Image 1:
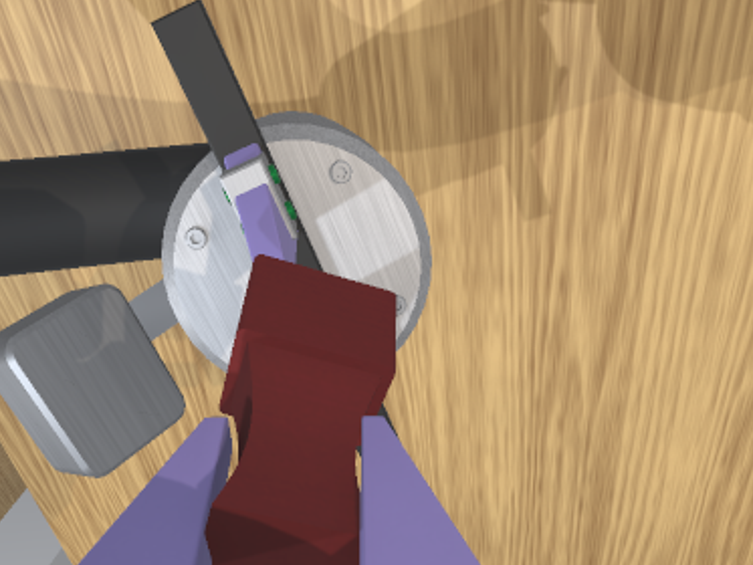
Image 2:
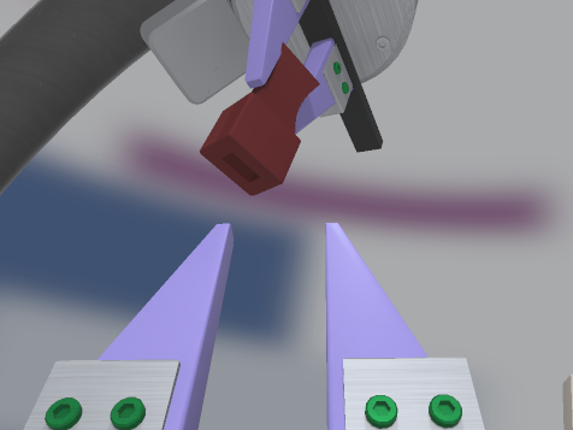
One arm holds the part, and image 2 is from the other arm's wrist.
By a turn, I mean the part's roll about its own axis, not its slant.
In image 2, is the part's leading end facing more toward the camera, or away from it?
Toward

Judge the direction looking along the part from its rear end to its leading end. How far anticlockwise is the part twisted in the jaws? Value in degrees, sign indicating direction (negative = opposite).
-18

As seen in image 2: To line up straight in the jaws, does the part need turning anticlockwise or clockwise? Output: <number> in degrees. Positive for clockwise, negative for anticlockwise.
+18
